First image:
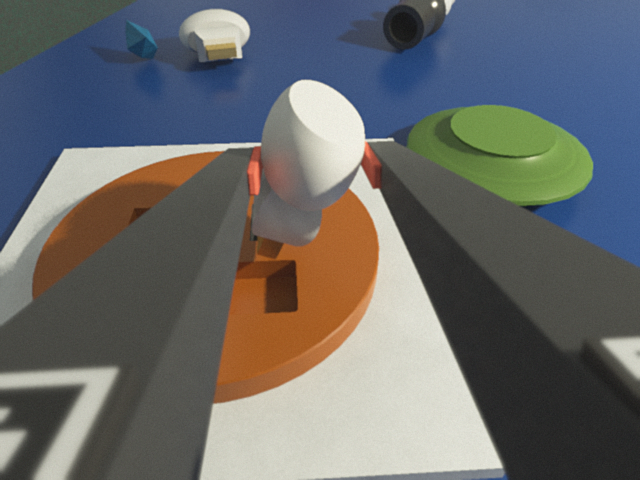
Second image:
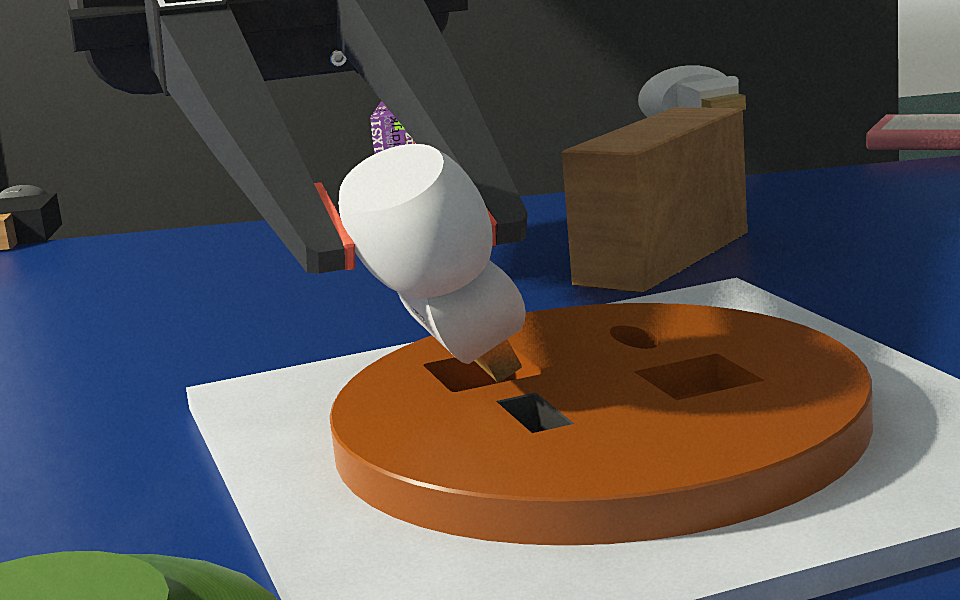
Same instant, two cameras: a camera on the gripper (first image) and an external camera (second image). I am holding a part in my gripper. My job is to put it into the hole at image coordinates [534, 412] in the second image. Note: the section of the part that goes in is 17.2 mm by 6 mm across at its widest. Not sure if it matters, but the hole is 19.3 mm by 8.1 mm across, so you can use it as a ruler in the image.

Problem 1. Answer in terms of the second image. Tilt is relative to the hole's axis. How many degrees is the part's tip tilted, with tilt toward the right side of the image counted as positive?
21°

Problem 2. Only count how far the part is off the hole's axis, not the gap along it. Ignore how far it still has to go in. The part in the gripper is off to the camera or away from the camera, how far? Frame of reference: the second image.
Away from the camera, 14.6 mm.

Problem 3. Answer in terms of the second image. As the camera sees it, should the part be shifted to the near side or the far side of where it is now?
the near side

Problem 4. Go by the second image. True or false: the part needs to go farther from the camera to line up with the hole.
False

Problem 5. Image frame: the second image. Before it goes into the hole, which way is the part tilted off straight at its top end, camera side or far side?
Camera side

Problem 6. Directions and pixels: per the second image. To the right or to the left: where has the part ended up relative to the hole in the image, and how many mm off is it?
To the left, 6.7 mm

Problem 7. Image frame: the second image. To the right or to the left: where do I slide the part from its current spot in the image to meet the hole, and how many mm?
To the right, 6.7 mm

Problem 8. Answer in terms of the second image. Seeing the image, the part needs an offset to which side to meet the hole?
The right
